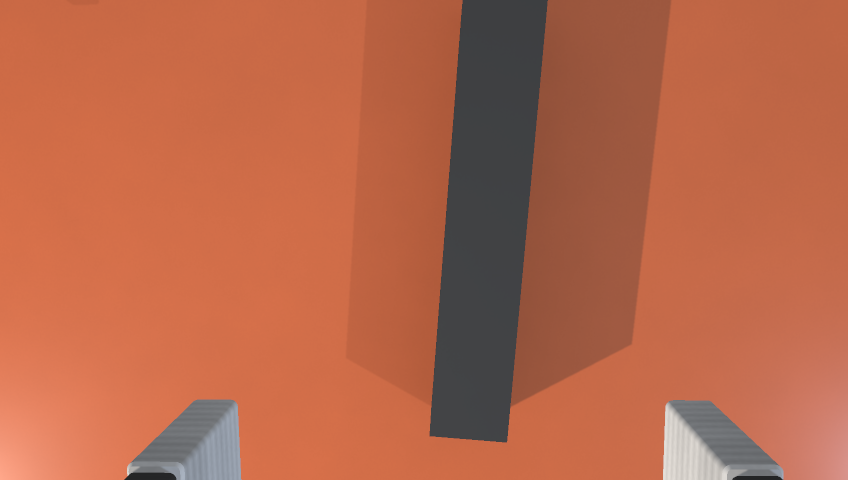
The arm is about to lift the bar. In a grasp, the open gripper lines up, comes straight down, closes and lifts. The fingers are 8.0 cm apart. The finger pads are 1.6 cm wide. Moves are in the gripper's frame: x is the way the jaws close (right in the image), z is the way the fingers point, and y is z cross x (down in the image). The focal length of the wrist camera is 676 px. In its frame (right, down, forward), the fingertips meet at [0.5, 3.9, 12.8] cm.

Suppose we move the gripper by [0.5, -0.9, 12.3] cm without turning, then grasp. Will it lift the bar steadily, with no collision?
Yes
